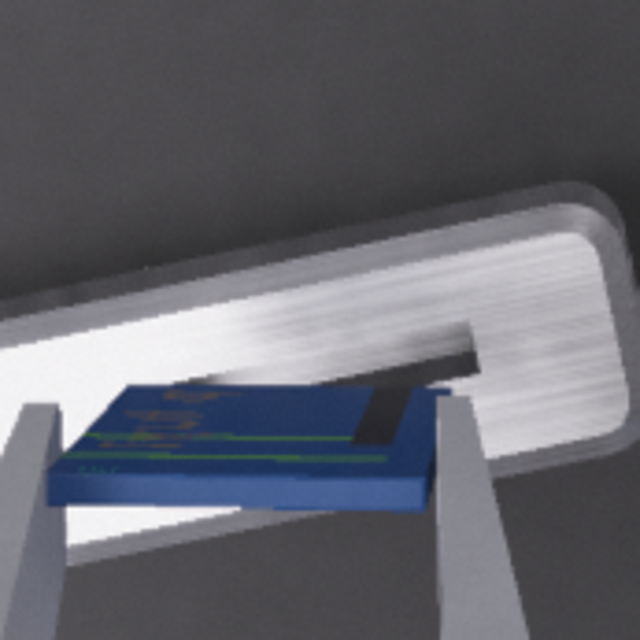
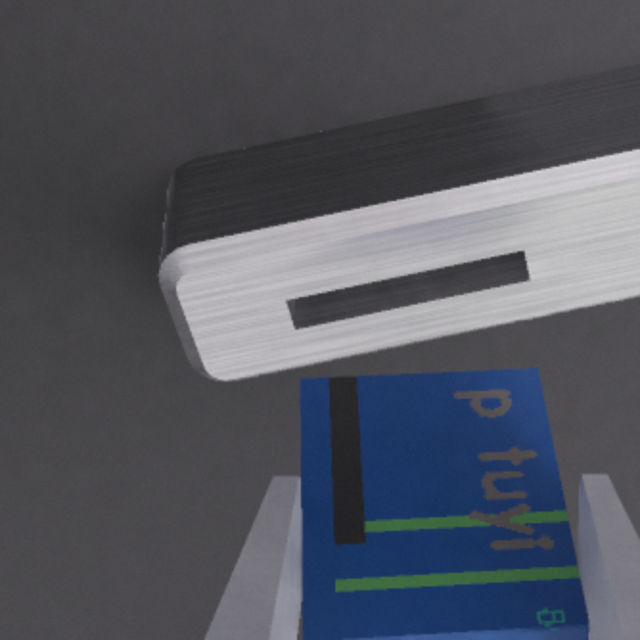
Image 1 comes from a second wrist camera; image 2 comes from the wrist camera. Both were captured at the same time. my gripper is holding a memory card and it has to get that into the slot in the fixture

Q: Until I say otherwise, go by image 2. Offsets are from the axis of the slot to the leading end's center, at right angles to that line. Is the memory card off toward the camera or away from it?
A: away
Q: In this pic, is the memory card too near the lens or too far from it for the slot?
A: Too far
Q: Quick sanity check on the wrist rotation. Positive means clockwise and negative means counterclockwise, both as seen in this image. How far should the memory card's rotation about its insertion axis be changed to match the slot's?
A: -12°
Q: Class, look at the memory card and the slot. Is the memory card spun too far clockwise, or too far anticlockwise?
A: clockwise
